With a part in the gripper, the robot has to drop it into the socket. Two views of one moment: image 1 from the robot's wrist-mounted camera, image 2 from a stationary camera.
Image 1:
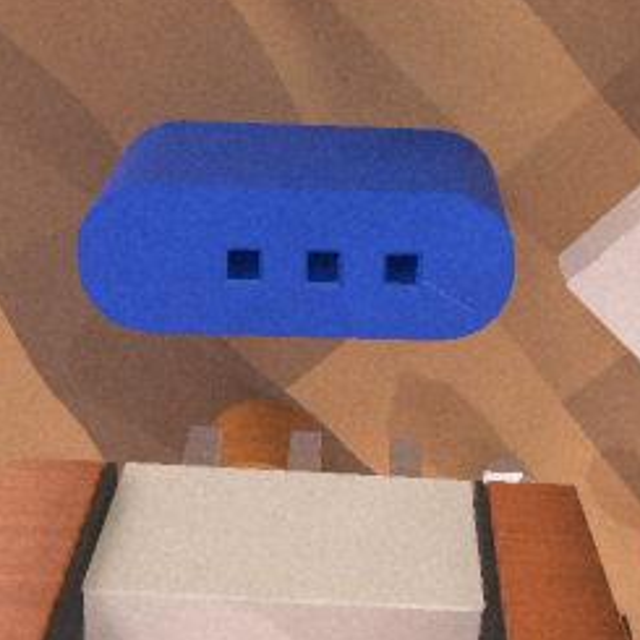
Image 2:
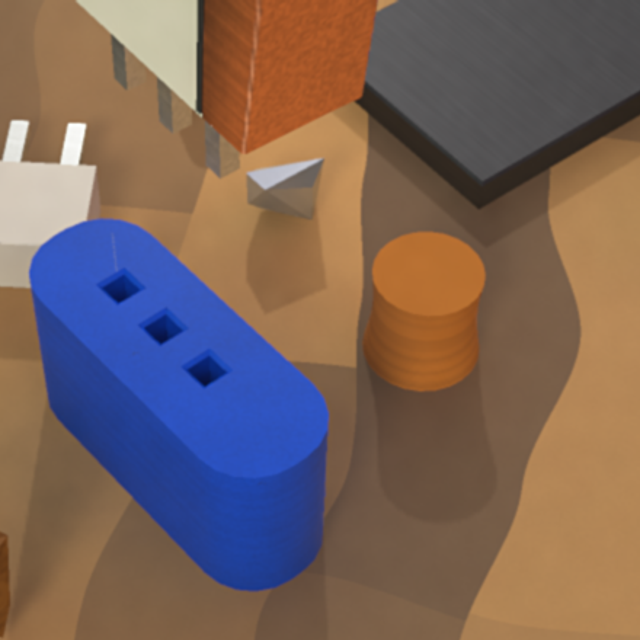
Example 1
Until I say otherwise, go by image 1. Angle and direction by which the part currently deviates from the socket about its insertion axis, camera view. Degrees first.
2° clockwise
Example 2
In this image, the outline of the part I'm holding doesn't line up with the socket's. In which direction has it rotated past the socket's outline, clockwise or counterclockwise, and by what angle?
Clockwise, 2°.
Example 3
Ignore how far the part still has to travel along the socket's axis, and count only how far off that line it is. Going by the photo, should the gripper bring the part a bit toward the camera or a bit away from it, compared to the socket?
A bit toward the camera, 4.8 mm.
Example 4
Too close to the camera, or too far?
Too far.
